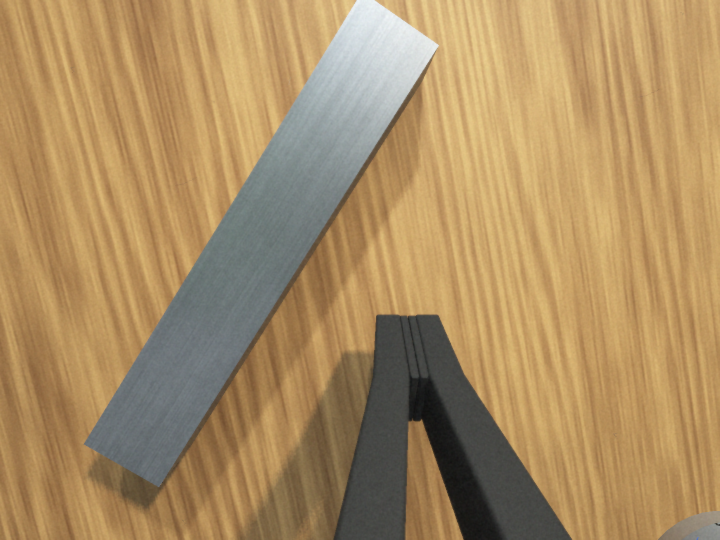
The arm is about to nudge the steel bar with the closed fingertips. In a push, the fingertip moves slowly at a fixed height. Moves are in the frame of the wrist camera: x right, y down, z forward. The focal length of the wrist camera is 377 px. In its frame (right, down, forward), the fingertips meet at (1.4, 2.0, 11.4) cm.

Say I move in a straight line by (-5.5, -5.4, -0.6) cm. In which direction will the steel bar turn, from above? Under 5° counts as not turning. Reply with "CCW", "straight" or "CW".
CCW

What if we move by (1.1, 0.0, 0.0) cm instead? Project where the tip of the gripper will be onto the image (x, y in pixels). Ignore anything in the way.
(440, 337)
